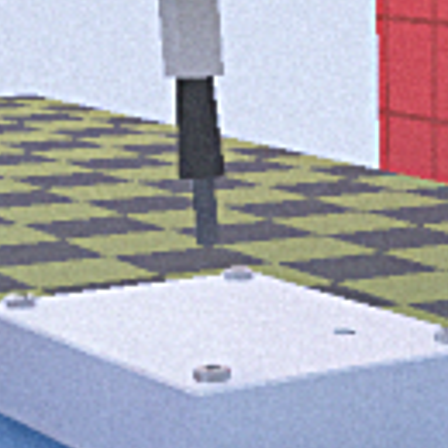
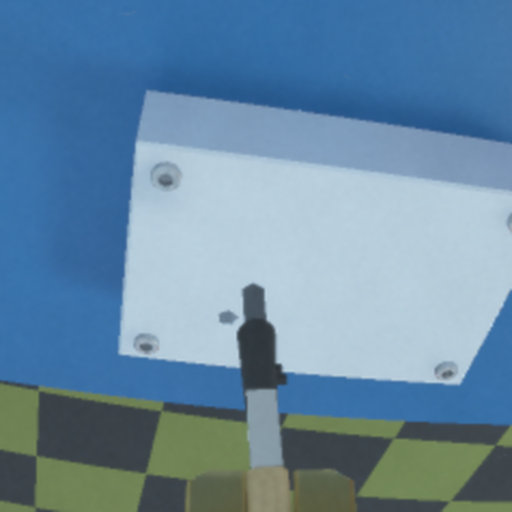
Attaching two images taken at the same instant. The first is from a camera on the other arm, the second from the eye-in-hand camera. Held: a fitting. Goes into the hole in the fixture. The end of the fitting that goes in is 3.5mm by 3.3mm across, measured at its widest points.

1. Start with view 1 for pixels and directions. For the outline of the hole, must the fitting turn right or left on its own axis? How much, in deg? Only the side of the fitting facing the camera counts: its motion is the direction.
Can't tell exactly from this view: somewhere between 26 degrees left and 8 degrees right. A closer look or another angle would help.
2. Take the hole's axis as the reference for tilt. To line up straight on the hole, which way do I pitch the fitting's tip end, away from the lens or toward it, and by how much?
Away from the lens, 2°
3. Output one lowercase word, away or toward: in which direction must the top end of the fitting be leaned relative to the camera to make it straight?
toward
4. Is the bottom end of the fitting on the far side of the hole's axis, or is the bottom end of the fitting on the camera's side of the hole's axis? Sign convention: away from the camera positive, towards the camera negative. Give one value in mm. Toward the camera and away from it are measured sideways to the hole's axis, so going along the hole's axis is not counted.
-11
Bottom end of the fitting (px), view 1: (207, 244)
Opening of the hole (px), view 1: (345, 331)
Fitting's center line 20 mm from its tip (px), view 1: (195, 97)
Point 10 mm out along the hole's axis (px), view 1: (343, 265)
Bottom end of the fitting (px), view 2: (253, 290)
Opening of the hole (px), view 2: (227, 318)
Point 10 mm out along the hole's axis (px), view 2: (226, 357)
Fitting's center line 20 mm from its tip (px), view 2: (260, 390)
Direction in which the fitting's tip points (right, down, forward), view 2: [-0.05, -0.60, 0.80]
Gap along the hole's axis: 15 mm
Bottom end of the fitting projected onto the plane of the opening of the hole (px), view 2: (251, 228)
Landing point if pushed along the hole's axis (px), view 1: (213, 350)
